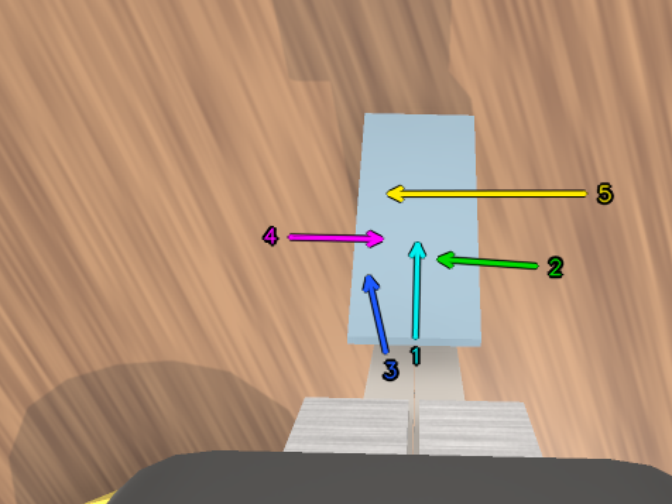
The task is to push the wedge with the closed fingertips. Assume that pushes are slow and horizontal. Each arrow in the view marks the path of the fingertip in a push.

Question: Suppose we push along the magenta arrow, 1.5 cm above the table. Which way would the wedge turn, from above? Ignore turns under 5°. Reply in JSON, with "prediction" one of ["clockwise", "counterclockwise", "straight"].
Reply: {"prediction": "straight"}

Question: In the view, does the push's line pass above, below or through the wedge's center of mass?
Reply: Through it

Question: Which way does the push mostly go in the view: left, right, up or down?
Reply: right
